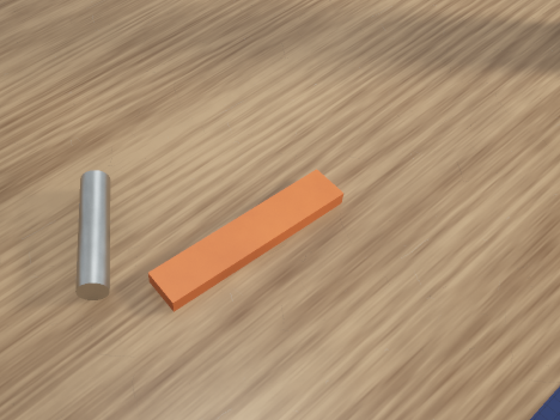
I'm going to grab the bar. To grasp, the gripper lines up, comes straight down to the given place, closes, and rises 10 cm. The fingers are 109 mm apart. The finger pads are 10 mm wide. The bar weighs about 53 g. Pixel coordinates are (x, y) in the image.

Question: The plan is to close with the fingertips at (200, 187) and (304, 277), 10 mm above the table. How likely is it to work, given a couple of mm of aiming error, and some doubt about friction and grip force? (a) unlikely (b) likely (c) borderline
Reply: c
